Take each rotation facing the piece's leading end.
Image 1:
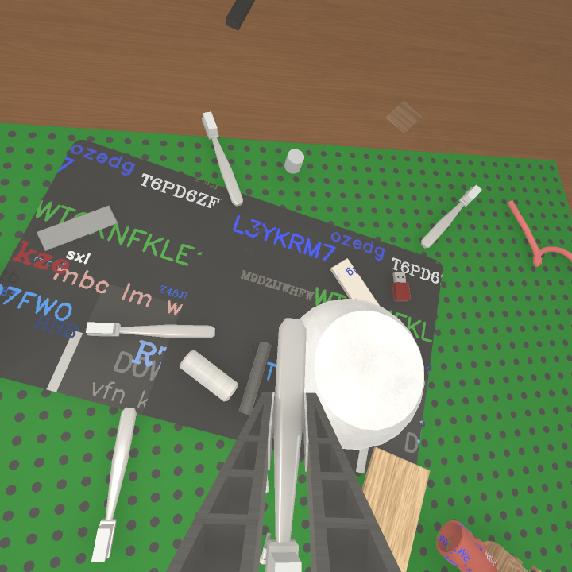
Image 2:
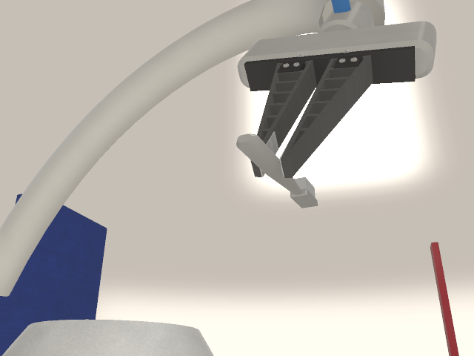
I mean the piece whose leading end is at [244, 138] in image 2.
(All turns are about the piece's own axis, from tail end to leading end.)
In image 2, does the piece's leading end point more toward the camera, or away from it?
toward
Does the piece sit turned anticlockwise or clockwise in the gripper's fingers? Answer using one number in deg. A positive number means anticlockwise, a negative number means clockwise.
12
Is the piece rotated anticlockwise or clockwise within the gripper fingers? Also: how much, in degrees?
anticlockwise, 12°
